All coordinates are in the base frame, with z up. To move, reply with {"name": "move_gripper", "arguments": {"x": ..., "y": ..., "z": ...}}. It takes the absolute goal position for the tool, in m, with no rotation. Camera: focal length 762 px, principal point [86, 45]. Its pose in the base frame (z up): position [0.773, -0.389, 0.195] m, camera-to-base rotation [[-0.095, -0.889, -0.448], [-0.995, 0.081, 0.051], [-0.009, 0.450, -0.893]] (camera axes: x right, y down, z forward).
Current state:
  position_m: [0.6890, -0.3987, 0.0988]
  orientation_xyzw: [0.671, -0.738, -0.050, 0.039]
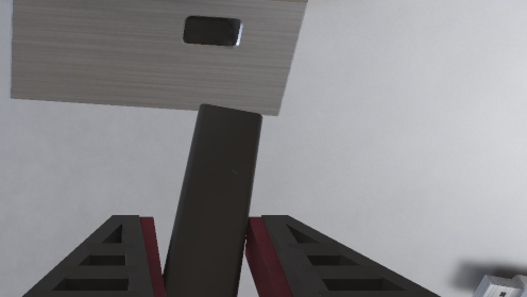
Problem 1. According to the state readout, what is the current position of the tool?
[0.6890, -0.3987, 0.0988]
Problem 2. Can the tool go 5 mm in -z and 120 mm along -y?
{"name": "move_gripper", "arguments": {"x": 0.6890, "y": -0.5187, "z": 0.0938}}
